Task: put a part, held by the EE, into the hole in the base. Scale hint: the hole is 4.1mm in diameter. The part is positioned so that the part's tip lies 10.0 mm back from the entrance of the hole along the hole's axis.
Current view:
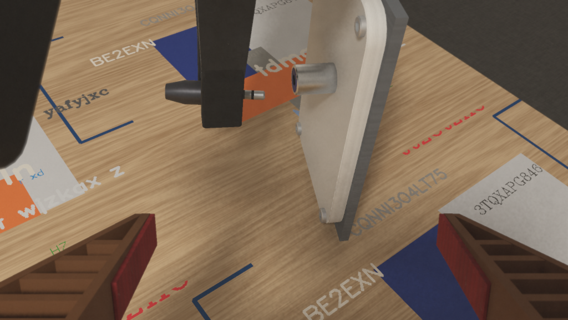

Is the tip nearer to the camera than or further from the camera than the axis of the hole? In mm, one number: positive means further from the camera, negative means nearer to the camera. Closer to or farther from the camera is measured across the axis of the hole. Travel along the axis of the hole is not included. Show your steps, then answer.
Tip at (264, 95), hole at (294, 80)
Gap along the axis ≈ 10.0 mm
Pushed straight in, it lands at (290, 93)
Its miss has a component of 4.6 px further from the camera
Scale that way ≈ 0.51 px/mm
Offset = 4.6 / 0.51 = 9.0 mm
=> 9.0

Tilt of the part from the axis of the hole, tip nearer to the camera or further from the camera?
nearer

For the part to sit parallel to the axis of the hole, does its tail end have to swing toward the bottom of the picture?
yes

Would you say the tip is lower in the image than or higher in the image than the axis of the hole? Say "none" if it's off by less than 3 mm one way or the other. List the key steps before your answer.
Tip at (264, 95), hole at (294, 80)
Gap along the axis ≈ 10.0 mm
Pushed straight in, it lands at (290, 93)
Its miss has a component of 13.6 px toward the bottom of the picture
Scale that way ≈ 2.66 px/mm
Offset = 13.6 / 2.66 = 5.1 mm
=> lower
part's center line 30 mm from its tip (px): (186, 92)
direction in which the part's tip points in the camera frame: [1.00, 0.03, 0.06]
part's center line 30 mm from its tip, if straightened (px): (186, 100)
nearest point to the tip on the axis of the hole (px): (267, 81)
